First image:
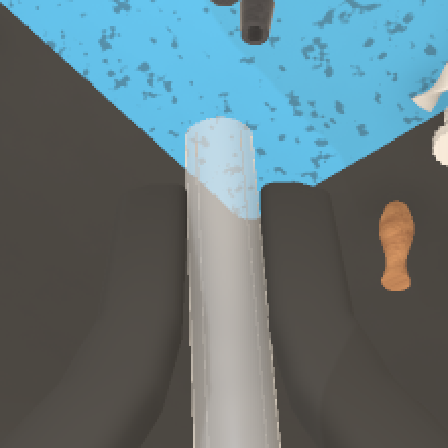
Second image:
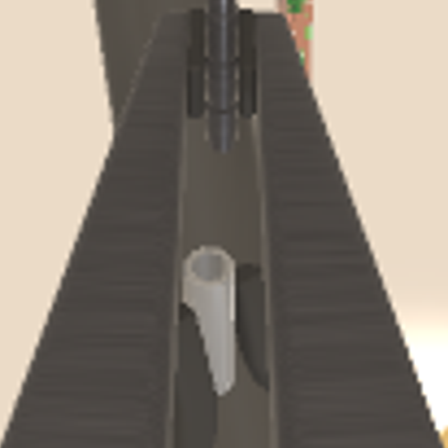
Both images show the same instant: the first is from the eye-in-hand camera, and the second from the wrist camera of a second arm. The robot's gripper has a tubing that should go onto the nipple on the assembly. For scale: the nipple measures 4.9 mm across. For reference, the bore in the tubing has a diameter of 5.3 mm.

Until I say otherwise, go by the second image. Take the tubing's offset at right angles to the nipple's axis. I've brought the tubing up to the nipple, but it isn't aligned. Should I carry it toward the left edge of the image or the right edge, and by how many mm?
The right edge, 1.9 mm
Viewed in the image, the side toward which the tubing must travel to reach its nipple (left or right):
Right
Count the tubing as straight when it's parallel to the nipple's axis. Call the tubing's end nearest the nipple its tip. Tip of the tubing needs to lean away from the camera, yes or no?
Yes
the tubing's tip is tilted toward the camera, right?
yes
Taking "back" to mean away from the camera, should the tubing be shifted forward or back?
back
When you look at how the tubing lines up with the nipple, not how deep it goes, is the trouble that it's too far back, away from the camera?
No
